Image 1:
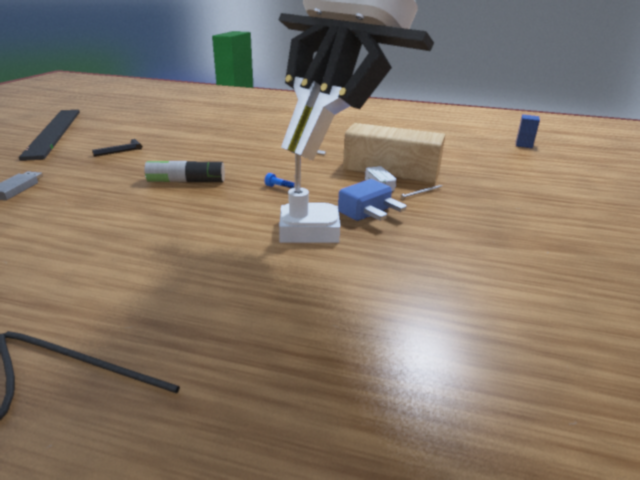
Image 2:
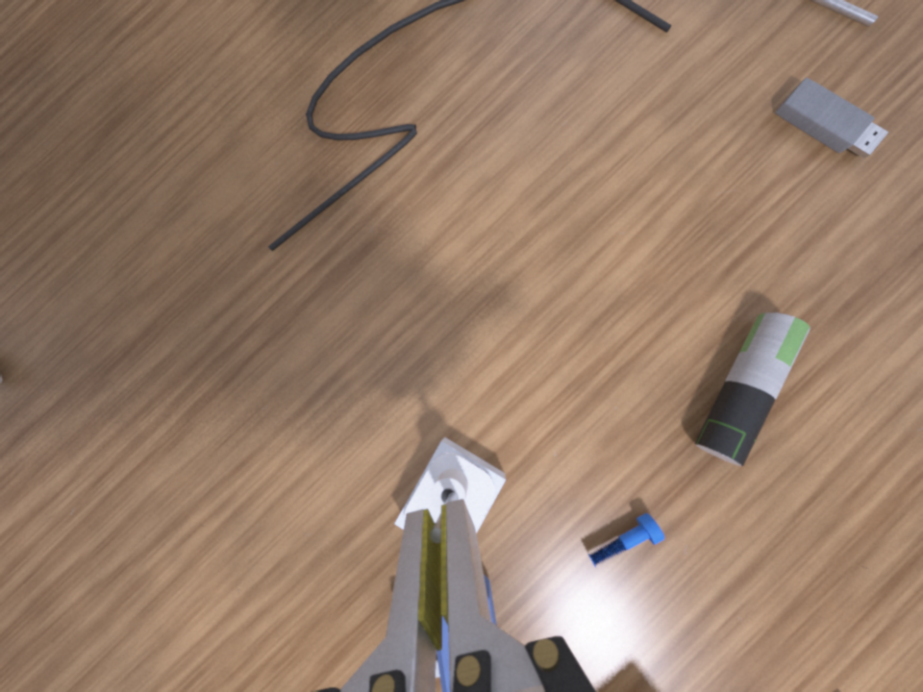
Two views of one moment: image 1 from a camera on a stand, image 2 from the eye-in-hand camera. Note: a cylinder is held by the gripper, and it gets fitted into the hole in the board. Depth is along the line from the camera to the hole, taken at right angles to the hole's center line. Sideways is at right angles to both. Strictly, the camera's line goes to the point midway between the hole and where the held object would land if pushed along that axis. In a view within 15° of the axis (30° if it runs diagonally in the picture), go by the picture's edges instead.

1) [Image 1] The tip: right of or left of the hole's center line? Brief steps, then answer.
Tip at [297, 190], hole at [298, 191]
Gap along the axis ≈ 0.2 mm
Pushed straight in, it lands at [297, 190]
Its miss has a component of 1.1 px left
Scale that way ≈ 1.46 px/mm
Offset = 1.1 / 1.46 = 0.8 mm
So: Left
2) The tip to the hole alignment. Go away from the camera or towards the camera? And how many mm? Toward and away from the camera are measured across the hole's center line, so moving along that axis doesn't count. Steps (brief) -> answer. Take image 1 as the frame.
Image 1: tip at [297, 190], hole at [298, 191]
Image 2: tip at [453, 497], hole at [447, 496]
Let g be the gap along the axis, d the offset away from image 1's camera, and s the offset to the right in image 1
s ≈ -0.7 mm
In image 1 it looks 1.1 mm out along the axis: 0.91 g + 0.41 d = 1.1
In image 2 it looks 2.2 mm across the axis (right is positive): 1.0 d - 0.1 s = 2.2
Solving: g = 0.2 mm, d = 2.1 mm
So: Towards, 2.1 mm
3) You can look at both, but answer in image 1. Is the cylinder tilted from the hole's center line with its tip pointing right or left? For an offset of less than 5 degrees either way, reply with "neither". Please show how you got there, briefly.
Tip at [297, 190]
20 mm back along its center line: [297, 162]
If it were straight, that would be at [297, 162]
The difference has a component of 0.5 px right
At about 1.5 px/mm, that's 0.5 / 1.5 = 0.3 mm
Its tail end leans asin(0.3 / 20) = 1° that way, so its tip points left
So: neither
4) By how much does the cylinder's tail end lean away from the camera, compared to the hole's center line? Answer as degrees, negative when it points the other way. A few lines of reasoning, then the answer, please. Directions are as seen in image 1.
If it were straight, the cylinder would be seen about 66° from end-on
It's seen about 65° from end-on
Its tail end leans 66 - 65 = 1° towards the camera, so its tip points away from the camera
So: -1
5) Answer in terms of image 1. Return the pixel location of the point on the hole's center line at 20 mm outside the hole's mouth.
[298, 164]
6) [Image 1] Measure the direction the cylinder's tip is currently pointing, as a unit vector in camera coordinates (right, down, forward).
[-0.05, 0.86, 0.51]
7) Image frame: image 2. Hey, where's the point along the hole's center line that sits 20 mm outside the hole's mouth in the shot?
[440, 514]
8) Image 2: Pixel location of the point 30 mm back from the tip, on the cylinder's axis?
[440, 528]
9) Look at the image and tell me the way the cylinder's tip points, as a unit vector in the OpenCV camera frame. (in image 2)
[0.11, 0.11, 0.99]
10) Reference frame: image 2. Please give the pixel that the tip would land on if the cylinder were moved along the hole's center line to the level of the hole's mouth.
[453, 497]
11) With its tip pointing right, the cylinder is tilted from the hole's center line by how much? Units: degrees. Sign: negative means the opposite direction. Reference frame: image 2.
1
